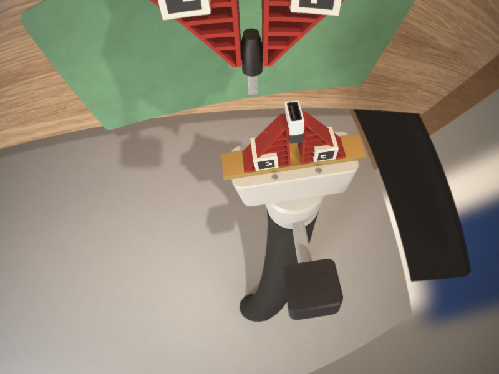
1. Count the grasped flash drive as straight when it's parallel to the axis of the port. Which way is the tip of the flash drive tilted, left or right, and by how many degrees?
Left, 7 degrees
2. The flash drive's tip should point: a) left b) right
b
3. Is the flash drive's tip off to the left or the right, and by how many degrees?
The left, 7°
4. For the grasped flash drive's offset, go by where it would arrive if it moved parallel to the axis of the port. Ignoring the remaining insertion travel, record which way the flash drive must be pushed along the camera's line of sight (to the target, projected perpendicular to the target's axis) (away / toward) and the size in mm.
Away, 3.8 mm
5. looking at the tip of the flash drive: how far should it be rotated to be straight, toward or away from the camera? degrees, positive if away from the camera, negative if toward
+5°
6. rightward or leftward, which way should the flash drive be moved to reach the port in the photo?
rightward
